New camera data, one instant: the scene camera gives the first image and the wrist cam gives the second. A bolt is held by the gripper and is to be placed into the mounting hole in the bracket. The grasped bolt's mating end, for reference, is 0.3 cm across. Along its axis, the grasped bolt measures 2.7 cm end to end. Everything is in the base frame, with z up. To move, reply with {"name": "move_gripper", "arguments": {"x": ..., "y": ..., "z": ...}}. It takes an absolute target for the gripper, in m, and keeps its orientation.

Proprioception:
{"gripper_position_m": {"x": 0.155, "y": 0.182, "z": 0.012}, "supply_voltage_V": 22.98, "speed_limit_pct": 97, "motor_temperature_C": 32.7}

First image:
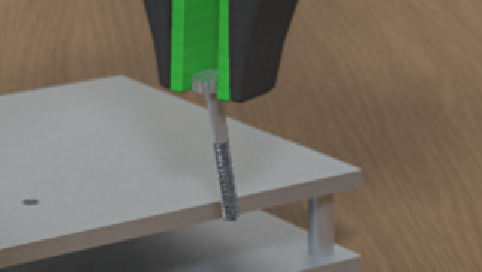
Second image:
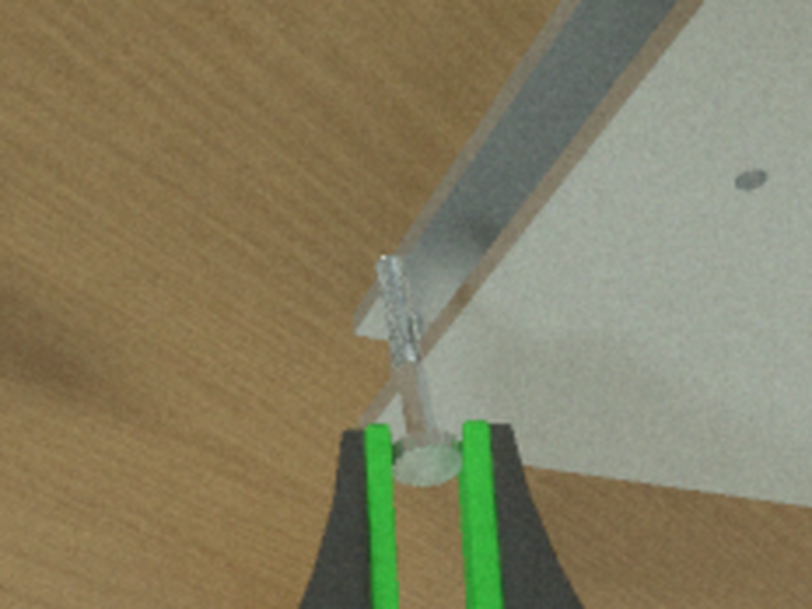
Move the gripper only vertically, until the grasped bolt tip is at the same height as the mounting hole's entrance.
{"name": "move_gripper", "arguments": {"x": 0.155, "y": 0.182, "z": 0.011}}

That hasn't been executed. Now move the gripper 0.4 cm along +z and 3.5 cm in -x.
{"name": "move_gripper", "arguments": {"x": 0.120, "y": 0.182, "z": 0.016}}
